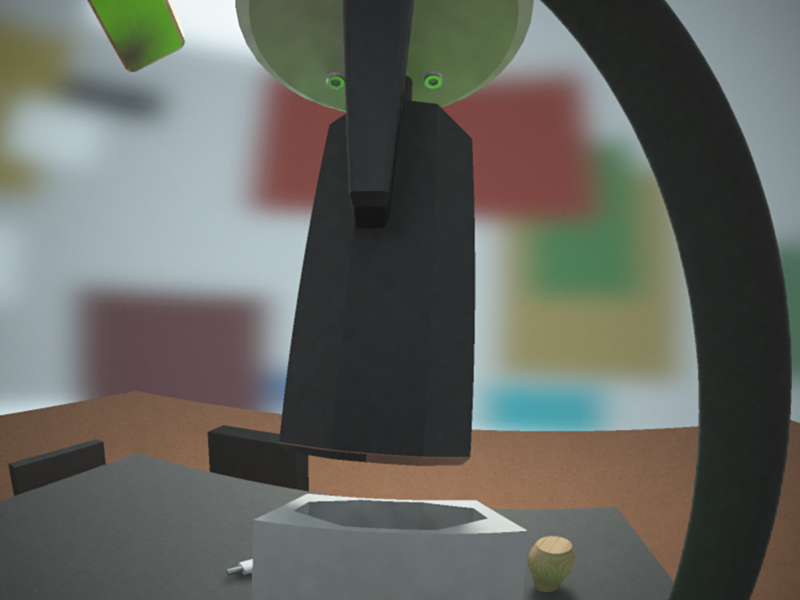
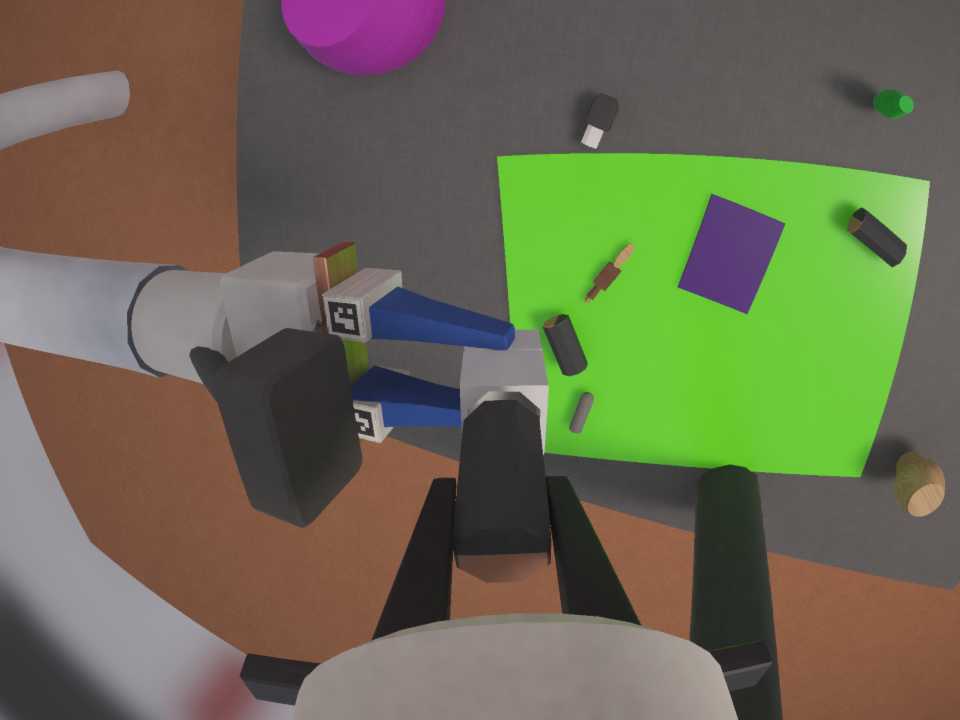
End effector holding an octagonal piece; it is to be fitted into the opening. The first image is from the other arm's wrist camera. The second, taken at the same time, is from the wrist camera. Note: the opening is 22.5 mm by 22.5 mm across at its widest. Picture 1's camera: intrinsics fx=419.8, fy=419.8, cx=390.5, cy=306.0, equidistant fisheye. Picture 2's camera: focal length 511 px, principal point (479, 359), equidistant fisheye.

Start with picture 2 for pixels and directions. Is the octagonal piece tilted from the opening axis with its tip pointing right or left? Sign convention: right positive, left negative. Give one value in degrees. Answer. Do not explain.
0.6
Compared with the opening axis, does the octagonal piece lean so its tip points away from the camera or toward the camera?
Toward
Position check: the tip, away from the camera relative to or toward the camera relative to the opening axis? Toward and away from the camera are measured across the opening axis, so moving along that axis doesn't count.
Toward
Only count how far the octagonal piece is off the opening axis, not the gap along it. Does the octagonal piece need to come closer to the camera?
No.
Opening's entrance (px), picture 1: (391, 512)
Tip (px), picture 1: (373, 459)
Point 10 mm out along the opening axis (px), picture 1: (394, 434)
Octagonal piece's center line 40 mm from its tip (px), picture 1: (395, 182)
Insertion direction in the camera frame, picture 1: [-0.04, 0.94, -0.33]
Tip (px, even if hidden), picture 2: (502, 428)
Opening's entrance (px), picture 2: (503, 422)
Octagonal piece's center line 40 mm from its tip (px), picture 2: (502, 531)
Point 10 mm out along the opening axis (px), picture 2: (504, 441)
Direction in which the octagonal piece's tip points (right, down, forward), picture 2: [0.03, -0.50, 0.86]
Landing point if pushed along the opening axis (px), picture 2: (501, 415)
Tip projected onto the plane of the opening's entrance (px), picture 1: (371, 512)
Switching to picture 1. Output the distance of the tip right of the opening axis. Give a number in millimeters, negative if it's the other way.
-2.5
